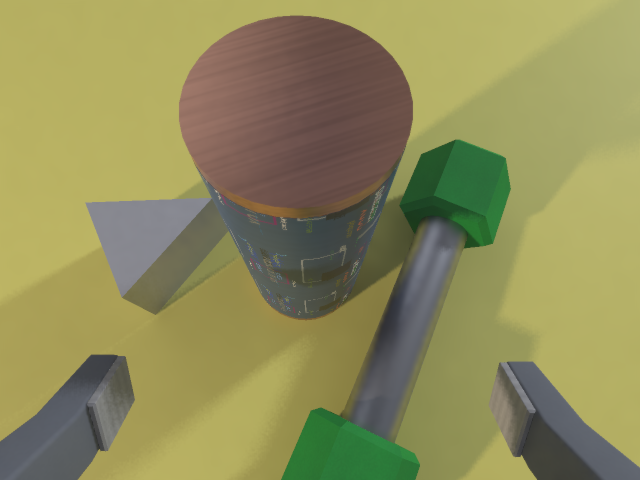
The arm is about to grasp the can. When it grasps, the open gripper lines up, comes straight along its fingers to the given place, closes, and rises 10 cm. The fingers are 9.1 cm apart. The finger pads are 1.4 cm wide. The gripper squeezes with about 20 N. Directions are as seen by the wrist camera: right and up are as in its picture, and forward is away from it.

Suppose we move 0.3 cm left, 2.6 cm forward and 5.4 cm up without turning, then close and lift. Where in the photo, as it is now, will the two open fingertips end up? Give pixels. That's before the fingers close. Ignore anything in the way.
[159, 176] and [449, 182]

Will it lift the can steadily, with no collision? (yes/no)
yes
